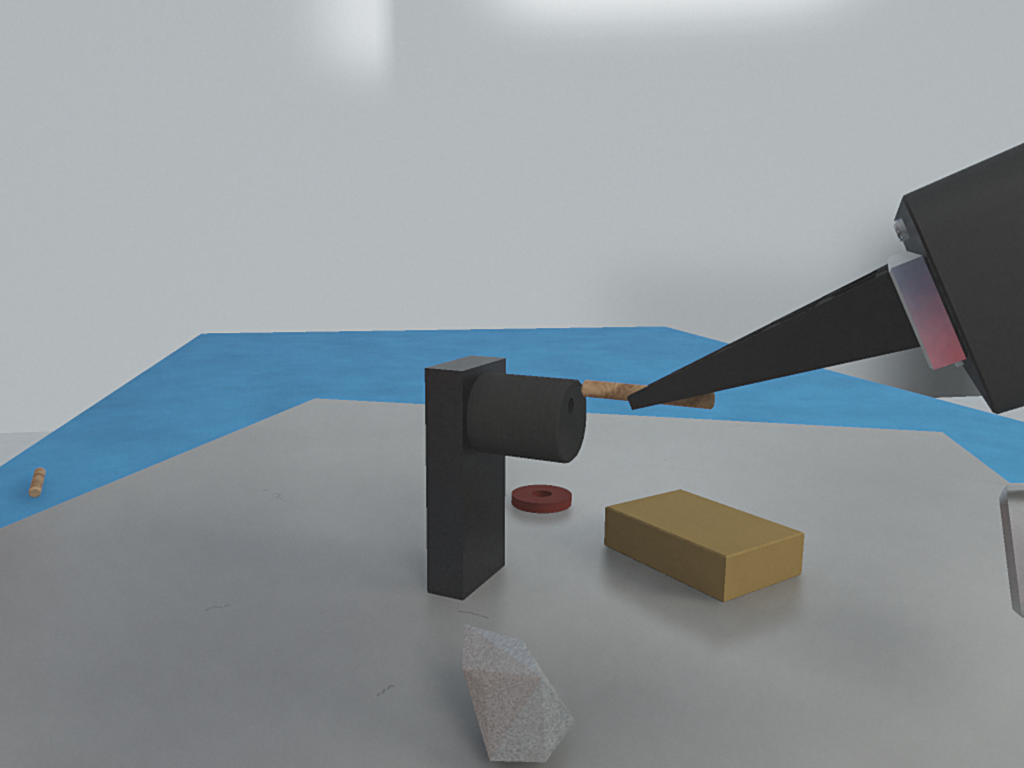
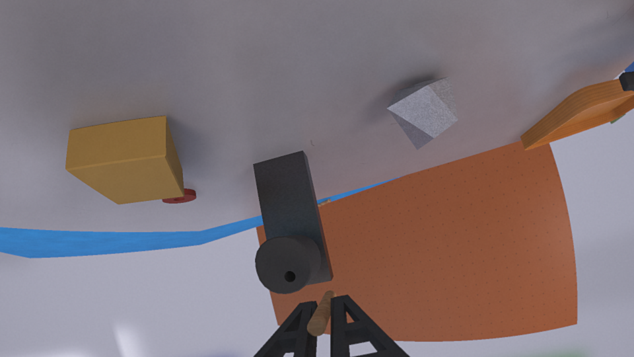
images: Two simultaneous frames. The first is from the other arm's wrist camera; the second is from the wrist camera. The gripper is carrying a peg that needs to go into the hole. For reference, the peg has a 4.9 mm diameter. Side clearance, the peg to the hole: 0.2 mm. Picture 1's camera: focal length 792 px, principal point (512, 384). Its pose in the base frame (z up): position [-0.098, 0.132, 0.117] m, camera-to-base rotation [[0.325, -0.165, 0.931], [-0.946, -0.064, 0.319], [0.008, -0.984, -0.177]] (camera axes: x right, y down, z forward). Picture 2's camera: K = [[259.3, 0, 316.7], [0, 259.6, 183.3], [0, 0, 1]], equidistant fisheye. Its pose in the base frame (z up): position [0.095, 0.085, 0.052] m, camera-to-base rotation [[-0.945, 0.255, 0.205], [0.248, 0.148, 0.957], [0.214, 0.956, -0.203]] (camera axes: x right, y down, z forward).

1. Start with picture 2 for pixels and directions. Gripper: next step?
Move the peg 19 mm to the left and 5 mm toward the top of the picture. Then push it straight in.
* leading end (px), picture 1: (583, 388)
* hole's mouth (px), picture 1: (570, 405)
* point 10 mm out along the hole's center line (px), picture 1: (601, 408)
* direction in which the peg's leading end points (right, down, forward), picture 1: [-0.91, -0.09, 0.41]
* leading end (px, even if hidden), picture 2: (330, 295)
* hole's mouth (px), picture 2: (289, 276)
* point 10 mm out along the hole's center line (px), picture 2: (283, 280)
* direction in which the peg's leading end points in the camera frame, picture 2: [0.15, 0.18, 0.97]
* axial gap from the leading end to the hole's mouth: 10 mm
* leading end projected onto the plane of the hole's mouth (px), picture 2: (332, 290)
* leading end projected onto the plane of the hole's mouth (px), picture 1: (550, 385)
